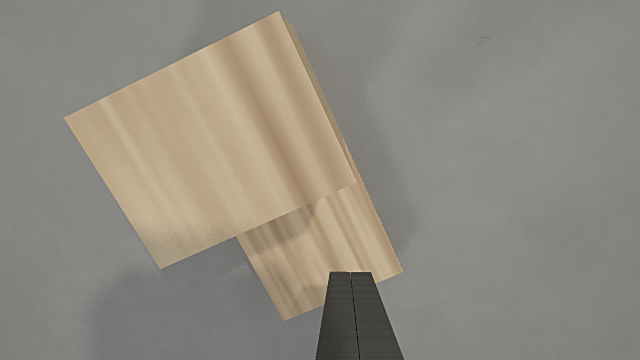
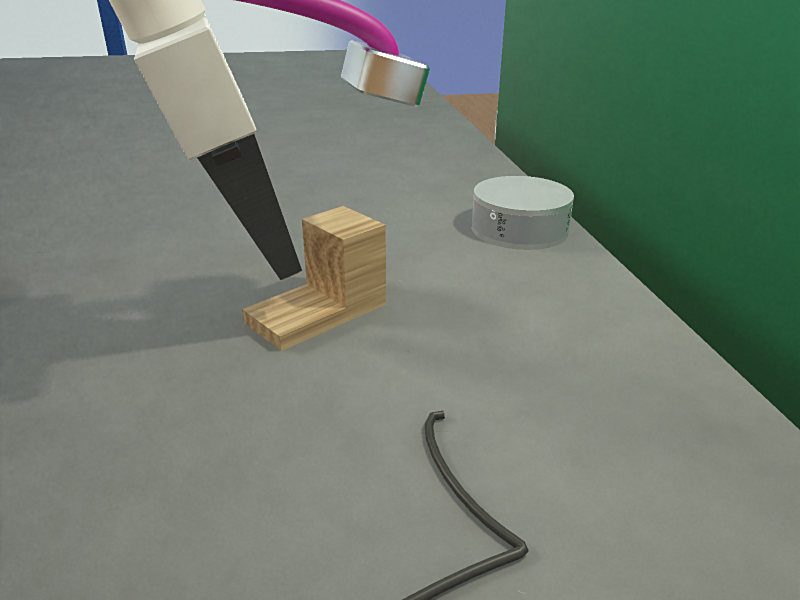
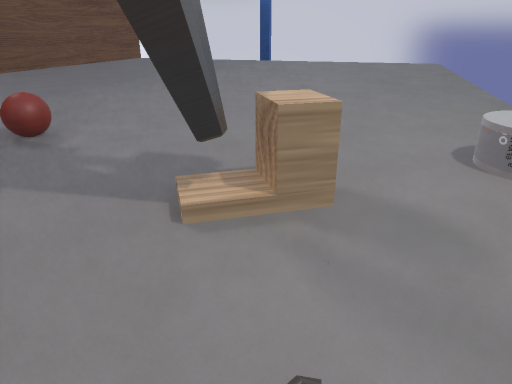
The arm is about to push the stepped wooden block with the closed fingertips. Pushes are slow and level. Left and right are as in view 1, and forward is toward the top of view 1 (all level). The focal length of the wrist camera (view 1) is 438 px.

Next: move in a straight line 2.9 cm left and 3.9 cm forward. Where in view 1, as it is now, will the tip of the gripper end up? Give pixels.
(228, 143)

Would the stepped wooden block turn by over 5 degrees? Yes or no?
No
